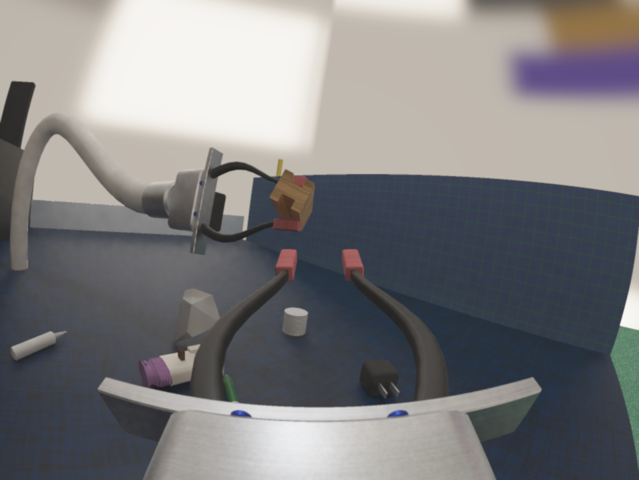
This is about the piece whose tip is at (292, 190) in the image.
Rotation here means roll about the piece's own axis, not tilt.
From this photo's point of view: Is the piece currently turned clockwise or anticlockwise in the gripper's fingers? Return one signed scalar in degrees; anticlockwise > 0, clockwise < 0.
-20
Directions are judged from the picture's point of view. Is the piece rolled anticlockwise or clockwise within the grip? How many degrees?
Clockwise, 20°
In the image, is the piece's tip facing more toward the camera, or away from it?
Toward
